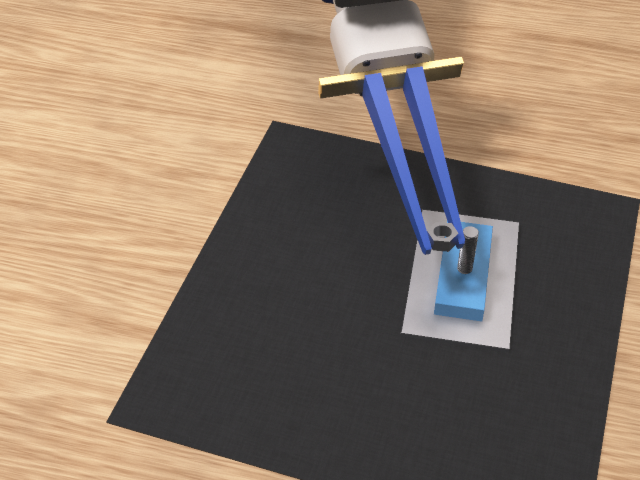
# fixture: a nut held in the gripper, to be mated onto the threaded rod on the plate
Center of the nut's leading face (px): [441, 242]
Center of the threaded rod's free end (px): [470, 231]
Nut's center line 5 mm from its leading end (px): [442, 236]
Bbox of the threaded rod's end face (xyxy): [462, 226, 478, 237]
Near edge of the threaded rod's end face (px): [469, 237]
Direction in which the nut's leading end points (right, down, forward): [0.03, 0.72, 0.69]
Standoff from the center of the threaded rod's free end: 8.0 mm
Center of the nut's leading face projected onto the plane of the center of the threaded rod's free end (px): [440, 251]
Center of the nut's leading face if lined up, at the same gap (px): [472, 222]
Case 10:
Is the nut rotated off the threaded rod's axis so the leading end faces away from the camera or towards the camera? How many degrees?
3 degrees towards
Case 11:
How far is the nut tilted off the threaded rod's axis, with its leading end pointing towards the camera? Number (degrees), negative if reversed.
+3
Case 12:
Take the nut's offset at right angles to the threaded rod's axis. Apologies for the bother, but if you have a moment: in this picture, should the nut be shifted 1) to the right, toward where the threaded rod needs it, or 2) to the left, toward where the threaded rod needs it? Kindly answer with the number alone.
1
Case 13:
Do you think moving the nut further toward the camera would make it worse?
Yes
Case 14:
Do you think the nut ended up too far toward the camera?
Yes
